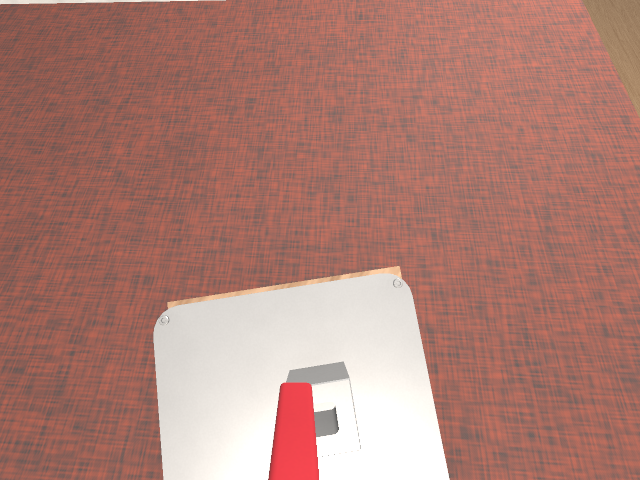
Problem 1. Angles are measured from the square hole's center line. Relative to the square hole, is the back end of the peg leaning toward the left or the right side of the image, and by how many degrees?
Toward the right side, 4 degrees
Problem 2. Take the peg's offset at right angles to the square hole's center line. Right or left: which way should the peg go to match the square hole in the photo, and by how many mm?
Right, 9 mm
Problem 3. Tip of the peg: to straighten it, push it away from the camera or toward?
Away
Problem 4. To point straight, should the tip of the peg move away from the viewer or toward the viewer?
away
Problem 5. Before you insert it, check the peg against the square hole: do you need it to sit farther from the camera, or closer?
Farther
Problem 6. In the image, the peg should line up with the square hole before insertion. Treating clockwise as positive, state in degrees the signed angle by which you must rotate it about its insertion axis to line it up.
-11°
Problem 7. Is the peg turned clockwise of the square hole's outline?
Yes.
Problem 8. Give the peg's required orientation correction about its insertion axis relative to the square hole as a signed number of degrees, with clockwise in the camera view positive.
-11°
